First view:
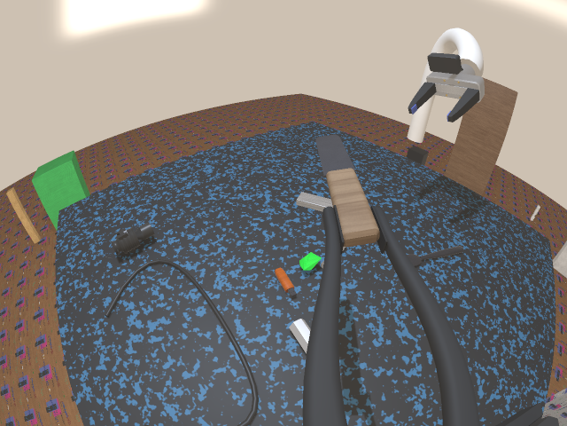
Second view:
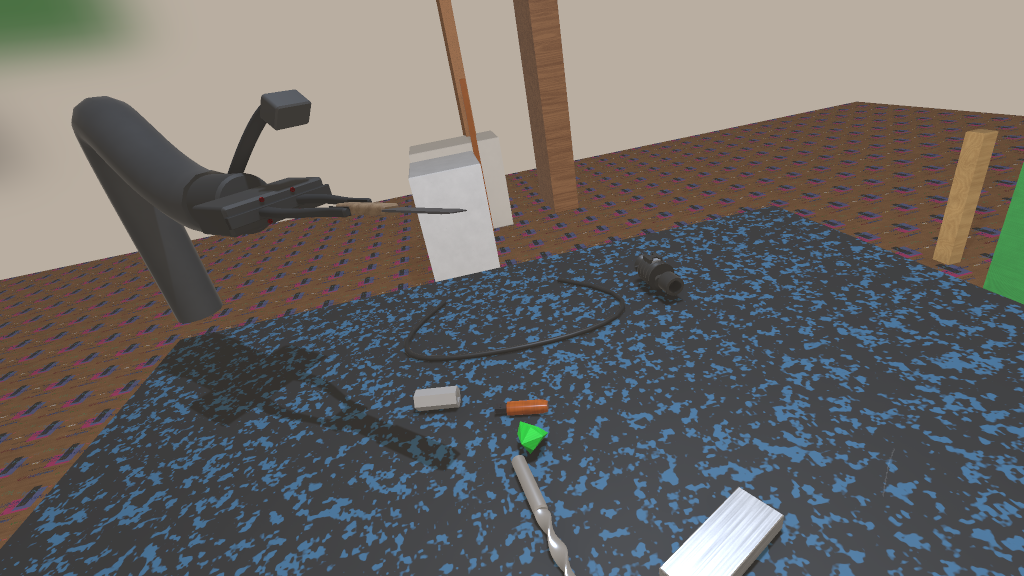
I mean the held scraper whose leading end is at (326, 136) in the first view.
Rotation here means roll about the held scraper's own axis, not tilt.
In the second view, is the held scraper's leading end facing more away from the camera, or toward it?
Toward
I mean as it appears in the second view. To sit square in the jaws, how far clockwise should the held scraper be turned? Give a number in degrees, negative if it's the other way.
-12
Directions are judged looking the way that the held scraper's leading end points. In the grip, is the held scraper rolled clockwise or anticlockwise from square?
Anticlockwise
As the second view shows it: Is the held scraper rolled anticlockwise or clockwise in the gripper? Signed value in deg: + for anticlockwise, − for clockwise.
-12
